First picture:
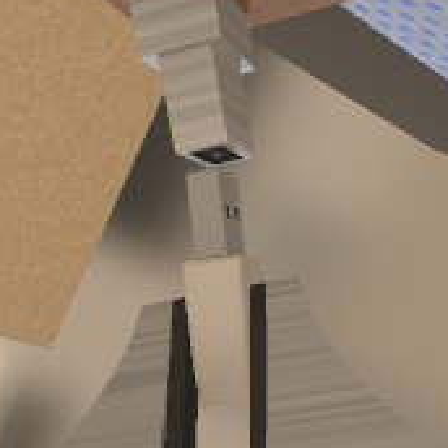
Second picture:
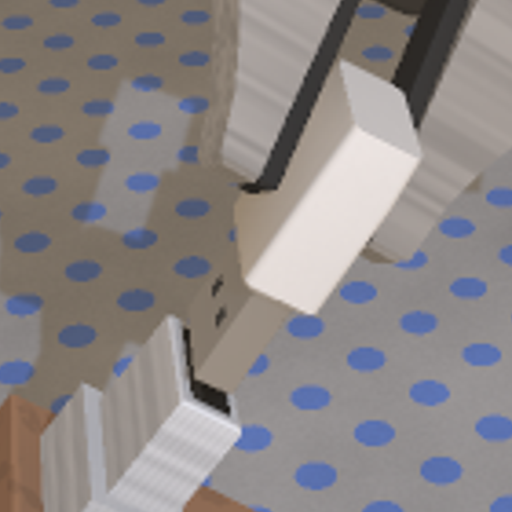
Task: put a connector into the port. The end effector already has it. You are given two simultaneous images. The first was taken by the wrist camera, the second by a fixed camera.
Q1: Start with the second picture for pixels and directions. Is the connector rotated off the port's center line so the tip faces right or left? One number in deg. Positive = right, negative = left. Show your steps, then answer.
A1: Tip at (208, 351)
30 mm back along its center line: (369, 123)
If it were straight, that would be at (384, 129)
The difference has a component of 16.2 px left
At about 10.32 px/mm, that's 16.2 / 10.32 = 1.6 mm
Its rear end leans asin(1.6 / 30) = 3° that way, so its tip points right
So: 3
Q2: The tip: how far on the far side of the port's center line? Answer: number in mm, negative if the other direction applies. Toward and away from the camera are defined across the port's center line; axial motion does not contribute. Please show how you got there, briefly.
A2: The second picture: tip at (208, 351), port at (205, 370)
The first picture: tip at (212, 174), port at (217, 156)
Let g be the gap along the axis, d the offset away from the second picture's camera, and s the offset to the right in the second picture
s ≈ -1.0 mm
In the second picture it looks 1.6 mm out along the axis: 0.9 g + 0.44 d = 1.6
In the first picture it looks 2.4 mm out along the axis: 0.98 g - 0.18 d + 0.04 s = 2.4
Solving: g = 2.3 mm, d = -1.1 mm
So: -1.1
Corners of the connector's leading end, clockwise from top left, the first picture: (185, 172), (216, 167), (237, 177), (207, 181)
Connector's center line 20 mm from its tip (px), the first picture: (228, 315)
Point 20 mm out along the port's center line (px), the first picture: (242, 296)
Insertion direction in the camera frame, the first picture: [-0.17, -0.98, -0.01]
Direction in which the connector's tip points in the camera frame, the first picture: [-0.11, -0.99, -0.05]
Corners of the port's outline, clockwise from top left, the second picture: (181, 325), (218, 344), (231, 417), (192, 398)
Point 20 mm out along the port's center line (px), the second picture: (321, 225)
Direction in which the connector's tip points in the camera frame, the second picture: [-0.54, 0.80, 0.27]
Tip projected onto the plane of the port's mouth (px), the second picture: (195, 368)
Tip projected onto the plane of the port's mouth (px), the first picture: (209, 158)
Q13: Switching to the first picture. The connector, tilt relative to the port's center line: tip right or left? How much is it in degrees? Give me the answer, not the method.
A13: 3° right
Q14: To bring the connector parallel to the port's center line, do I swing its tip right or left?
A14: Left
